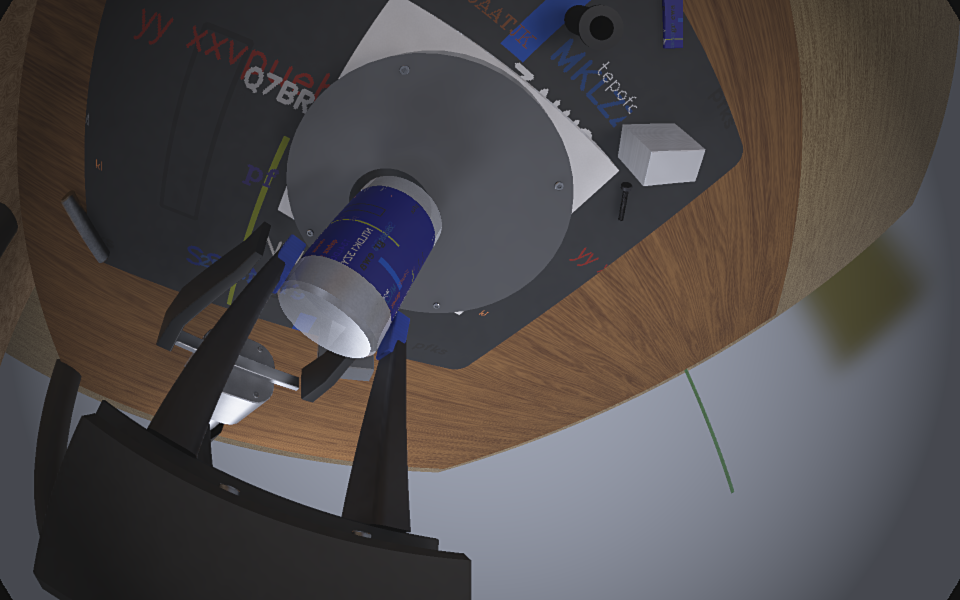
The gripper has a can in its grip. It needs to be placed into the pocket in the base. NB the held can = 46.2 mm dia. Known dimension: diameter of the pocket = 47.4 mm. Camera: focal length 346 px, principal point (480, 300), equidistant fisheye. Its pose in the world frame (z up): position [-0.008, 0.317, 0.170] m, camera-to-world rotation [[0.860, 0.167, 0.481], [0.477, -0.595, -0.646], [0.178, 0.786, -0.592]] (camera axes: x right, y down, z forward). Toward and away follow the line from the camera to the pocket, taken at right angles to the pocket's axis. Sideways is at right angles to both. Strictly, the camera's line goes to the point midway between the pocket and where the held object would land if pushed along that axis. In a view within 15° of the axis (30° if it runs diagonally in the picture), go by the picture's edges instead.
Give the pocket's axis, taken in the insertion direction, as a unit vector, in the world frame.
[0.26, -0.05, -0.96]
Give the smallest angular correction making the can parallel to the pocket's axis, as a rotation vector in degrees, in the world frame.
[-12, 9, -4]
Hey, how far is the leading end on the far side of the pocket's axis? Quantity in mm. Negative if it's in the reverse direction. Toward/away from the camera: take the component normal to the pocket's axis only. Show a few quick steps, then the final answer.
Leading end at (401, 213), pocket at (389, 208)
Gap along the axis ≈ 12.8 mm
Pushed straight in, it lands at (406, 201)
Its miss has a component of 13.0 px to the near side
Scale that way ≈ 1.58 px/mm
Offset = 13.0 / 1.58 = 8.2 mm
Final answer: -8.2
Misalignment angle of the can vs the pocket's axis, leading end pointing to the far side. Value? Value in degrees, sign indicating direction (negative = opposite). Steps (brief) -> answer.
If it were straight, the can would be seen about 32° from end-on
It's seen about 46° from end-on
Its tail end leans 46 - 32 = 14° to the far side, so its leading end points to the near side
Final answer: -14
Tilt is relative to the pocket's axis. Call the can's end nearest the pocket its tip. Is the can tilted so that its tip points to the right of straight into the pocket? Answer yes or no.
yes
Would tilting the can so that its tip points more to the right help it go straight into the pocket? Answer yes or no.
no
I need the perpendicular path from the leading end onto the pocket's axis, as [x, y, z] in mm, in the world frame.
[-7.1, -8.0, -1.5]
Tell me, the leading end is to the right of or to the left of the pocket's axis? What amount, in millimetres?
7.0 mm right
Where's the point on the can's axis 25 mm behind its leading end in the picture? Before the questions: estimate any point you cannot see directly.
(377, 244)
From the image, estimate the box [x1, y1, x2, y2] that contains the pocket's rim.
[348, 168, 431, 243]
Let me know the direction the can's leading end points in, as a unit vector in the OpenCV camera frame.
[0.28, -0.74, 0.62]
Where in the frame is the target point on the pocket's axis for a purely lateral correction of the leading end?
(383, 219)
